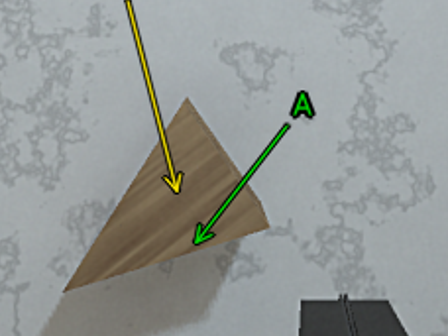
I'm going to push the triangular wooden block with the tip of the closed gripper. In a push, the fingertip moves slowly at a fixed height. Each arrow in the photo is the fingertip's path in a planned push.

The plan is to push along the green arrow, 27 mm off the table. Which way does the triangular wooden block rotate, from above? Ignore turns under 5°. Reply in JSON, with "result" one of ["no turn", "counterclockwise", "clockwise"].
{"result": "clockwise"}
